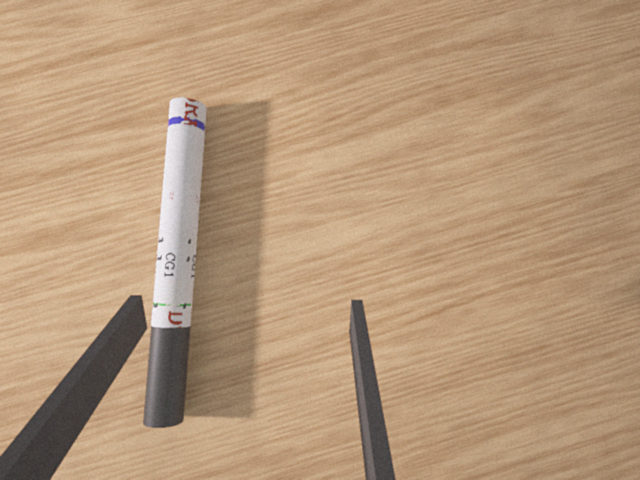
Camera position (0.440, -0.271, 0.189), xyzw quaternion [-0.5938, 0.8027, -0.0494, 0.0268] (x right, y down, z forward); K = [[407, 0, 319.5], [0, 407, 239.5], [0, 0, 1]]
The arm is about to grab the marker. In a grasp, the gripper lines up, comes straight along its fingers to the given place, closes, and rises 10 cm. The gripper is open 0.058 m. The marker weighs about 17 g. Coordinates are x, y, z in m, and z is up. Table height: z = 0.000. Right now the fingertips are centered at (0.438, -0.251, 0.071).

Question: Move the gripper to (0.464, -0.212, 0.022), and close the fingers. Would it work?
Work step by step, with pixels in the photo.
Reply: Open fingertips: (87, 269) and (229, 272)
Their height above the table: 0.022 m
Way in: clear.
Between the pads: nothing. They close 0.003 m short of it.
Answer: No
